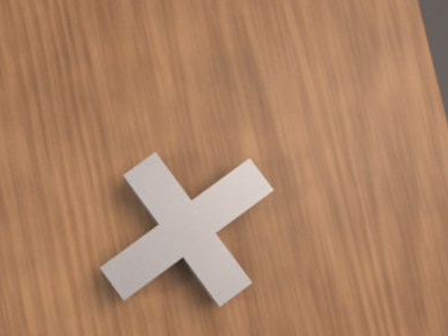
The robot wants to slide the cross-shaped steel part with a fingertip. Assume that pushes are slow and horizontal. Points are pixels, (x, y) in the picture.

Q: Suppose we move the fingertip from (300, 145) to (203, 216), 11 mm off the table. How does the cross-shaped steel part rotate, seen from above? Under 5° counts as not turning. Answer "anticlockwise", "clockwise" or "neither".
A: neither
